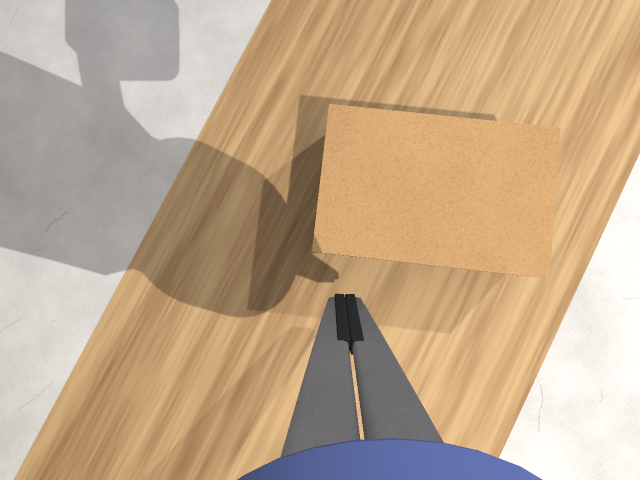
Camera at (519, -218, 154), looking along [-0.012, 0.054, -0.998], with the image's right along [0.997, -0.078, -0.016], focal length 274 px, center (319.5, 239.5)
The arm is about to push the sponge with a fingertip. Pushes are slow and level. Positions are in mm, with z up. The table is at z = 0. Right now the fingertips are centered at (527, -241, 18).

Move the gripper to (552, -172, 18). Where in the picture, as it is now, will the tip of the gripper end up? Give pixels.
(382, 157)

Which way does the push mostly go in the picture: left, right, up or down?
up

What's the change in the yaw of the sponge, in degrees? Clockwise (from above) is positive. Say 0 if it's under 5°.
35

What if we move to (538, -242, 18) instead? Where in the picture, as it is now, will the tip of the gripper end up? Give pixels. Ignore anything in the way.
(365, 299)

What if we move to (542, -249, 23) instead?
(377, 316)
